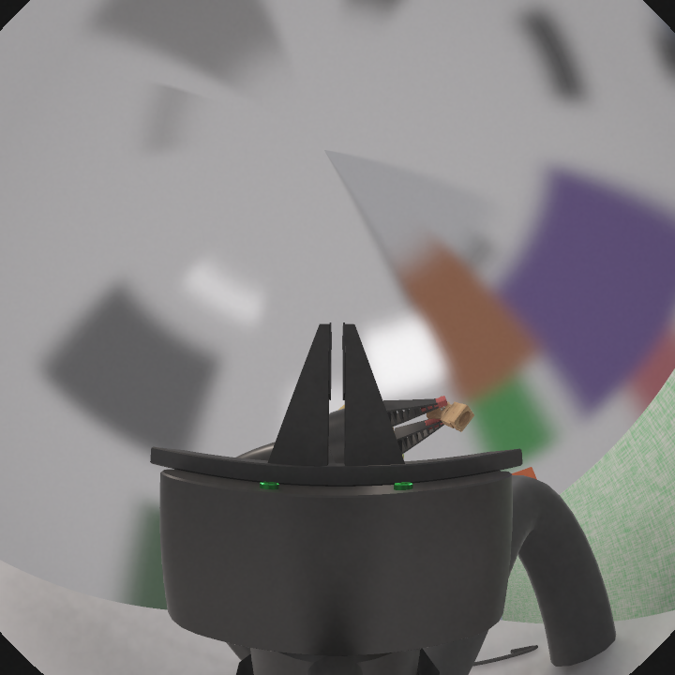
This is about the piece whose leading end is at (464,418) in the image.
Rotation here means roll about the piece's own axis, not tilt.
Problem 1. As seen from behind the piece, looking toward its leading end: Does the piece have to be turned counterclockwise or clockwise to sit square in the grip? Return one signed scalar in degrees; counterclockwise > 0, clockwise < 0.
19
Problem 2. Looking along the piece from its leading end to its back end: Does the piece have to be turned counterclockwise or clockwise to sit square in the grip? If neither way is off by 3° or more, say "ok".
clockwise
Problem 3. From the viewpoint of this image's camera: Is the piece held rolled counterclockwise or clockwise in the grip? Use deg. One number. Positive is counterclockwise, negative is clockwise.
19
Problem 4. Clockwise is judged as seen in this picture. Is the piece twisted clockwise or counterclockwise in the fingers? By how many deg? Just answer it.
19° counterclockwise
